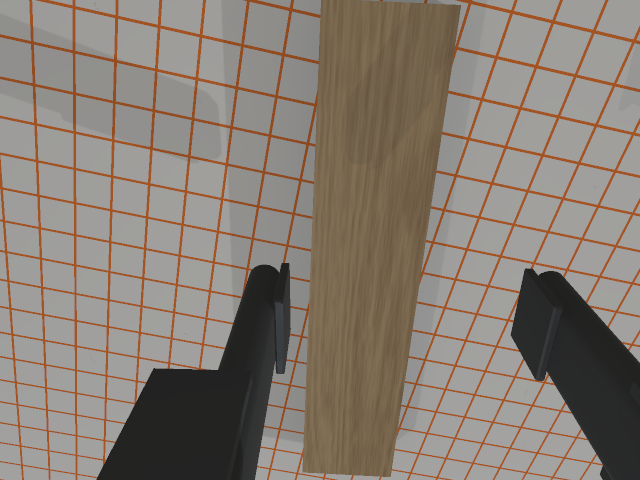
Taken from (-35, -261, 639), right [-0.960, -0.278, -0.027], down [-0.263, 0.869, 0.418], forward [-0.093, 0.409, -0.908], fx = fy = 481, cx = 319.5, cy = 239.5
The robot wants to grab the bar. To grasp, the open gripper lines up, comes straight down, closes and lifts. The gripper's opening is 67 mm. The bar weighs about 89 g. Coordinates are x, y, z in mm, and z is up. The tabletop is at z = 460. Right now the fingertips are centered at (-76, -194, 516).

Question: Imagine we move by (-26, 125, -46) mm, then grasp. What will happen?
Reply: It's held firmly, and lifts cleanly.

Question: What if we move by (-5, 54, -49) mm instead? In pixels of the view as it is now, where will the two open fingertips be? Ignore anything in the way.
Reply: (280, 341) and (434, 345)

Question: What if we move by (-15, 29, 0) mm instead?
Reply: (313, 381) and (521, 387)

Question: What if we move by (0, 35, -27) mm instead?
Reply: (272, 335) and (450, 340)

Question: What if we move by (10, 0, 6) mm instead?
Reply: (254, 300) and (491, 306)

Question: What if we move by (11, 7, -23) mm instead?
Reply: (260, 271) and (455, 276)

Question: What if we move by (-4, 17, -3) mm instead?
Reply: (290, 338) and (501, 344)
